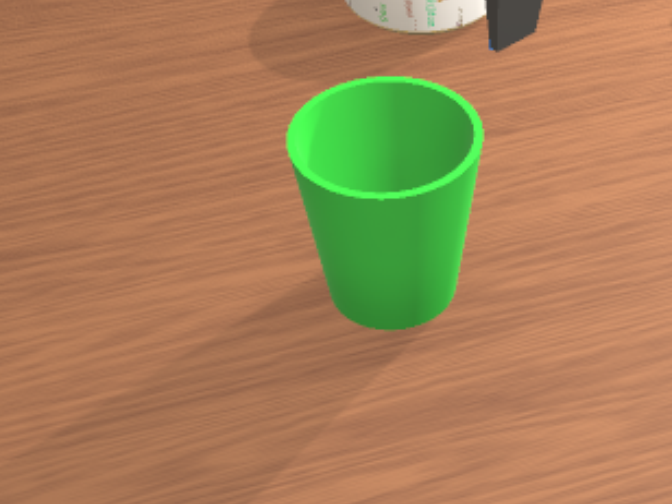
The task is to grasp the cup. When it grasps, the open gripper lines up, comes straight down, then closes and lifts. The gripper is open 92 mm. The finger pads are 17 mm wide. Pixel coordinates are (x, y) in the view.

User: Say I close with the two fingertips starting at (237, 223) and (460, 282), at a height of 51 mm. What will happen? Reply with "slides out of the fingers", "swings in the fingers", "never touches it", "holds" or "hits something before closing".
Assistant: slides out of the fingers
